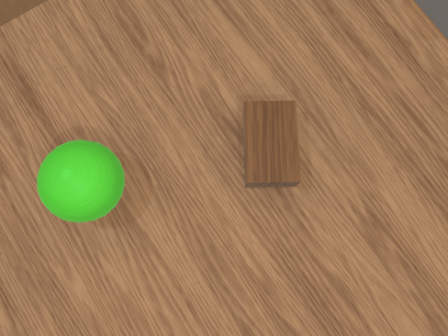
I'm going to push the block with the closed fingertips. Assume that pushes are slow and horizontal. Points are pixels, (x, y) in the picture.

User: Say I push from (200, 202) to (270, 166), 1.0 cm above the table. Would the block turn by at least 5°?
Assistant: Yes.
